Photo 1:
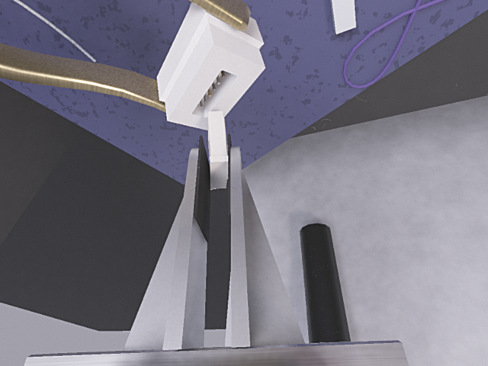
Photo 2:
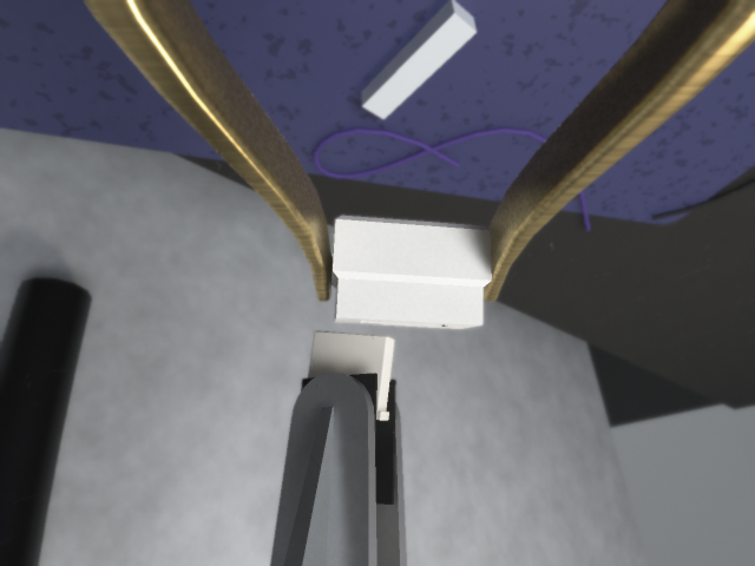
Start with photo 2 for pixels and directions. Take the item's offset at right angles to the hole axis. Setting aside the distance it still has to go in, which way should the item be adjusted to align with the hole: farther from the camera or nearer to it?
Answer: Nearer
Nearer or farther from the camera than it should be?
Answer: farther
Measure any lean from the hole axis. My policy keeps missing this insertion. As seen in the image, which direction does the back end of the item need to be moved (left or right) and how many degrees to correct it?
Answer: Right, 4.6 degrees
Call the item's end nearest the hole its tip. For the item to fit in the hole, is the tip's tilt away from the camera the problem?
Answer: Yes
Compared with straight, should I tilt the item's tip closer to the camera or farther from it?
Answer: Closer to the camera.
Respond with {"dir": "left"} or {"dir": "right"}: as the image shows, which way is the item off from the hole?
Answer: {"dir": "left"}
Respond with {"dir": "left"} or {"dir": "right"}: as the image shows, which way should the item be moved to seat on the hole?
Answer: {"dir": "right"}
